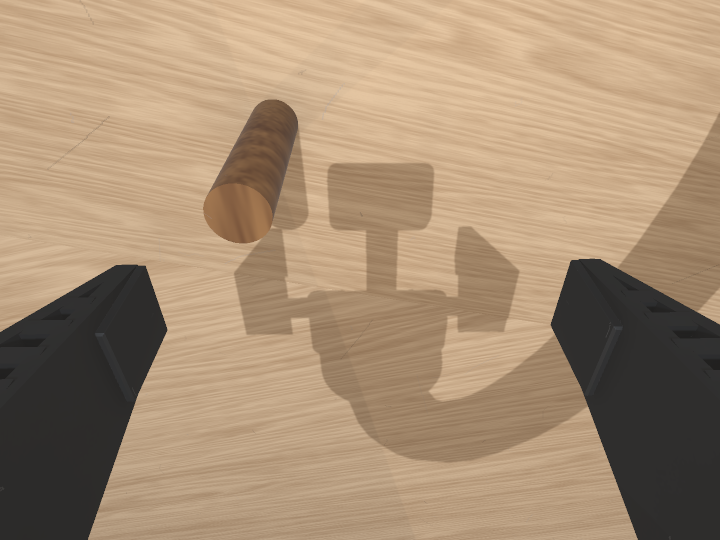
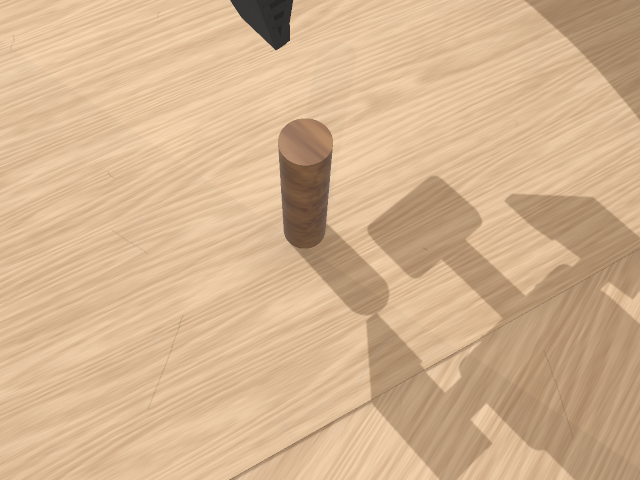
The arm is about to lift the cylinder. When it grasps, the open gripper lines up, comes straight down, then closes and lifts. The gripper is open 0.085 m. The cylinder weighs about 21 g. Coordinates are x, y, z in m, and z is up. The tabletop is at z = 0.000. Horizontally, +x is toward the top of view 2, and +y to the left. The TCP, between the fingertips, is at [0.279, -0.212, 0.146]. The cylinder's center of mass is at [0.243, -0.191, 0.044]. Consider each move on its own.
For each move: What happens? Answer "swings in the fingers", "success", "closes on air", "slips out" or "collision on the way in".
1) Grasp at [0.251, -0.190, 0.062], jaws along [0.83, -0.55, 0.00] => success
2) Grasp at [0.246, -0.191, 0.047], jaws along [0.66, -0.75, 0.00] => success
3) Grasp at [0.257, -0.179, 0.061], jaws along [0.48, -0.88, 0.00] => slips out
